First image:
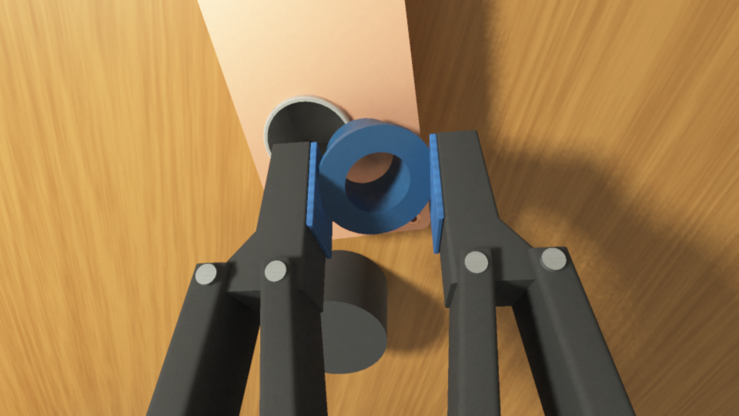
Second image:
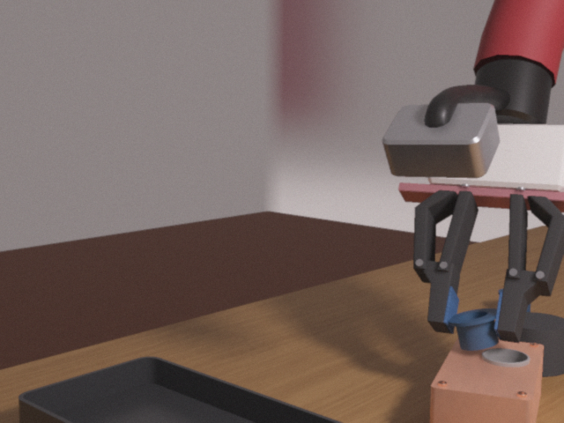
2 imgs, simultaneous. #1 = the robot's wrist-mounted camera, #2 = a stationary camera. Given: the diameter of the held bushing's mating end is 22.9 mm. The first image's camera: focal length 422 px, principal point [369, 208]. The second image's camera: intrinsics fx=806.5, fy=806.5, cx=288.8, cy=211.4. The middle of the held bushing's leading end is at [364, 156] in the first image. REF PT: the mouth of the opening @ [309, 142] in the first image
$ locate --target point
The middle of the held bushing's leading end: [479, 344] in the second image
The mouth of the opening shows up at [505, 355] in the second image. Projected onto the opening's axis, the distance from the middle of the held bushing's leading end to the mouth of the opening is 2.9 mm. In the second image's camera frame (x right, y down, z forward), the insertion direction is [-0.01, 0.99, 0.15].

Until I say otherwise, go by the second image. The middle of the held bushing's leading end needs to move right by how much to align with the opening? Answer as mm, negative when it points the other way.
+15

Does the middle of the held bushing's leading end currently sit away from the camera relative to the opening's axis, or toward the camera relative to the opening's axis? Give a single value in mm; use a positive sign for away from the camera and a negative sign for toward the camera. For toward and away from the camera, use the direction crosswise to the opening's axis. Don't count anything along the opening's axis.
+7

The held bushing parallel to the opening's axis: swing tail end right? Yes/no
Yes

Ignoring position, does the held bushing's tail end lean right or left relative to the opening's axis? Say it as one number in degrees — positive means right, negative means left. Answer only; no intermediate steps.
-14.1
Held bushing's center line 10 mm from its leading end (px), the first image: [371, 170]
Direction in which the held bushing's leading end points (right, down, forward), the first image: [-0.20, -0.49, 0.85]
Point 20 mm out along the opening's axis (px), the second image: [507, 322]
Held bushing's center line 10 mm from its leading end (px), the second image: [476, 328]
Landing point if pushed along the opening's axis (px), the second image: [479, 349]
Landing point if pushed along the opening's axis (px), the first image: [365, 152]

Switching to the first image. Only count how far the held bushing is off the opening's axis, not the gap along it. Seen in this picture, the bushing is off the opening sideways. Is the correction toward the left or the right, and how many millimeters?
Toward the left, 17 mm
